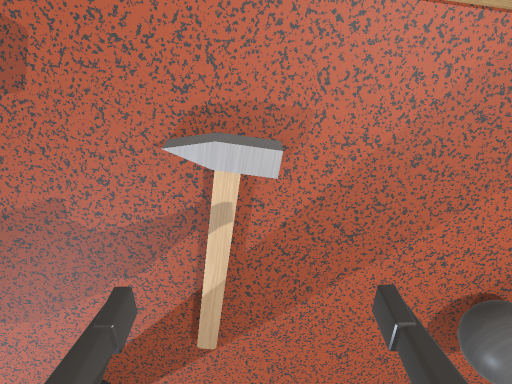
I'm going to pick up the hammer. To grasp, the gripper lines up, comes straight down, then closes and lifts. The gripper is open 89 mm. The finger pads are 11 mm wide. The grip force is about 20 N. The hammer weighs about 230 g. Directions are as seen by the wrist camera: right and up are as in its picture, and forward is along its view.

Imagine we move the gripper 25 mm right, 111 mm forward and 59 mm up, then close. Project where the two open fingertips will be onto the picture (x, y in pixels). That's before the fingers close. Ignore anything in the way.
(228, 165) and (352, 165)

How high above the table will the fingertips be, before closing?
4 mm

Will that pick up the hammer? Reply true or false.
false

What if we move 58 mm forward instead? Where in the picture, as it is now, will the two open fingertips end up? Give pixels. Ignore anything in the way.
(174, 264) and (335, 263)

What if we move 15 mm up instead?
(135, 259) and (374, 257)
